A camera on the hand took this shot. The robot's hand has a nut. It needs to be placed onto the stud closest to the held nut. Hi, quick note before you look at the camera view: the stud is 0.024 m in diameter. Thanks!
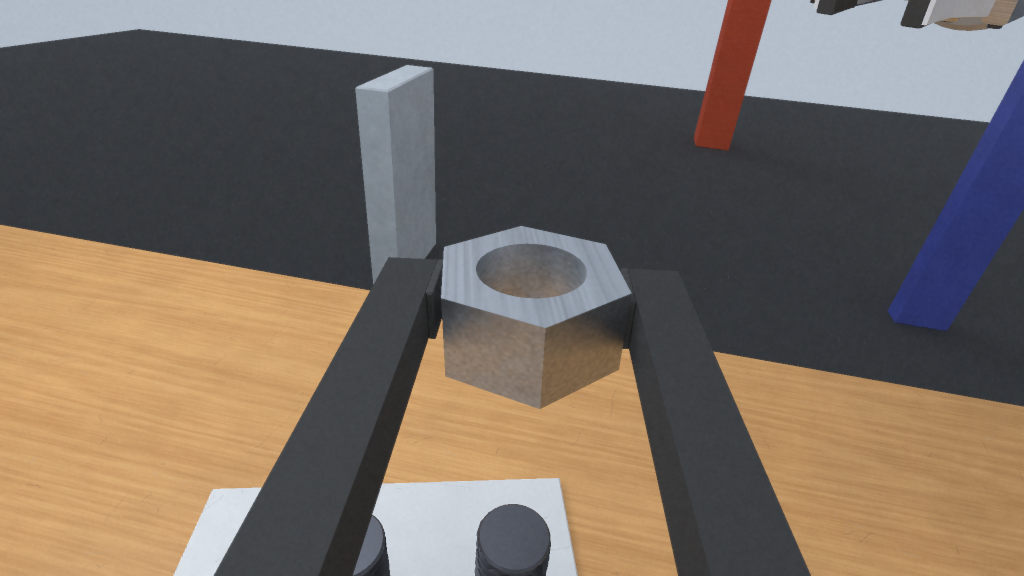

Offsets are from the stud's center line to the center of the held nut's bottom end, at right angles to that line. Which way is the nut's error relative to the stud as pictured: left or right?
Left
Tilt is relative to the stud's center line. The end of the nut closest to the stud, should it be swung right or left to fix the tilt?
It should be swung left.
